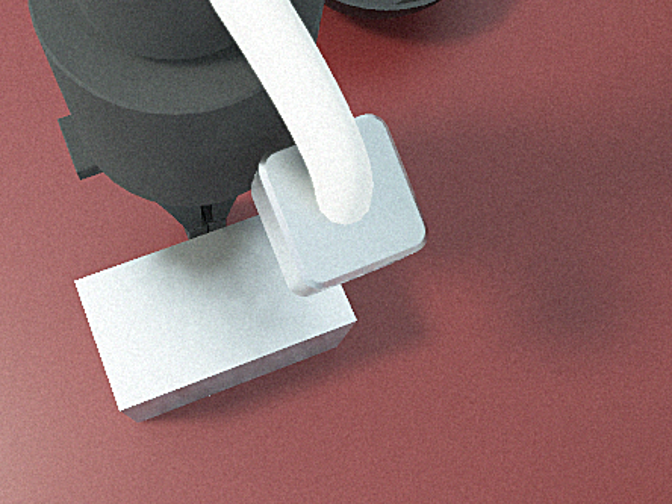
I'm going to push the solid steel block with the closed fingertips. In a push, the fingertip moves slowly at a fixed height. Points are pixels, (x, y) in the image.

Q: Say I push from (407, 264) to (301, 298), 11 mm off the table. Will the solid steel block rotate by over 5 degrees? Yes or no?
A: No
